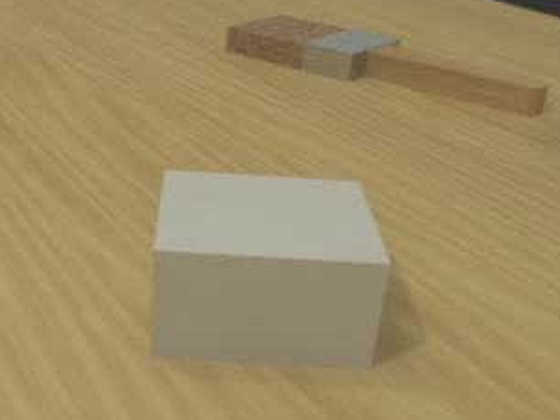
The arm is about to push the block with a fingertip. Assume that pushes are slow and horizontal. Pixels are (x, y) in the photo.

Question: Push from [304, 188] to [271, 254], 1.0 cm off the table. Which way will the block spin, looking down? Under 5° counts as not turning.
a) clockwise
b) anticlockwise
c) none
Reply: c
